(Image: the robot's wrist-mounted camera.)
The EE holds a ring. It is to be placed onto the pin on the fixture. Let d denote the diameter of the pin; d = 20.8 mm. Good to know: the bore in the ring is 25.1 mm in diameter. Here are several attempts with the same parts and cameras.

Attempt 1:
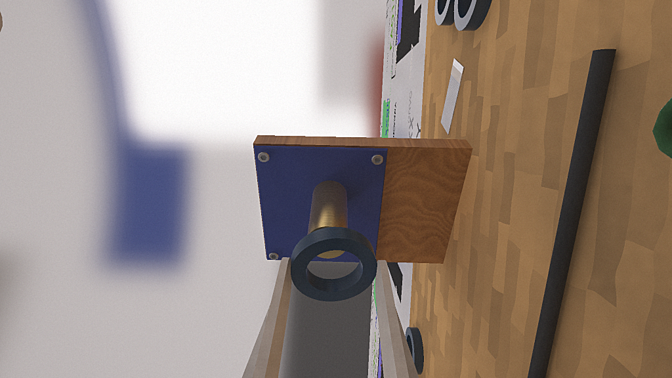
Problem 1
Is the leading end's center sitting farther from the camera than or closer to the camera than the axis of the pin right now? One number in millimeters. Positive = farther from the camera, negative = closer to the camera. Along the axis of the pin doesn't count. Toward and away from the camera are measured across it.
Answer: -3.1

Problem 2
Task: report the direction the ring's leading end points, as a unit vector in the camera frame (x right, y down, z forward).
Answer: [-0.08, -0.53, 0.85]

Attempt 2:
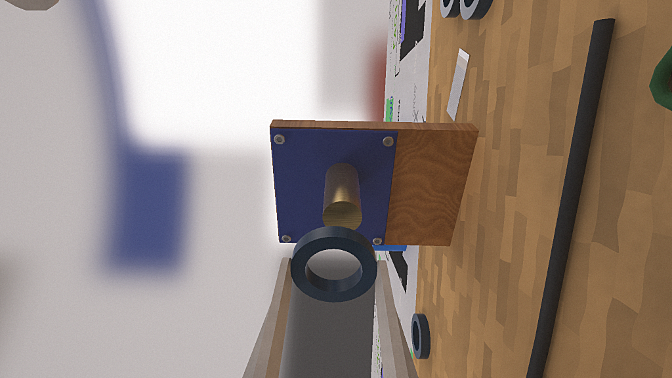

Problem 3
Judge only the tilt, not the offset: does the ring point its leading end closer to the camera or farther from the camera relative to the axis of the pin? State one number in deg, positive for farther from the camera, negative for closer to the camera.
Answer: 1.4

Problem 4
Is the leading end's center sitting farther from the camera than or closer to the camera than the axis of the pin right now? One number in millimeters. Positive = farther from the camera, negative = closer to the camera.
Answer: 3.2

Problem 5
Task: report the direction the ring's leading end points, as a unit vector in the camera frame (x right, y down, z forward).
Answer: [0.03, -0.49, 0.87]

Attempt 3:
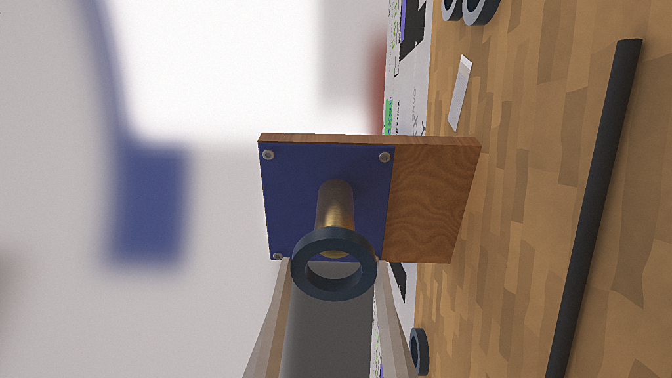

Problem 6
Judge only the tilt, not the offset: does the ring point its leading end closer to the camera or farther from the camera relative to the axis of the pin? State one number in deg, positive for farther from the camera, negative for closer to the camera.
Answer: 0.0

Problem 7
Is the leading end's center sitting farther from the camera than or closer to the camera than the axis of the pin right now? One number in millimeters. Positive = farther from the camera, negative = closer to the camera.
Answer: 0.0

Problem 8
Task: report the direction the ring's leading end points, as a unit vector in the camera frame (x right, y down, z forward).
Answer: [0.03, -0.53, 0.85]
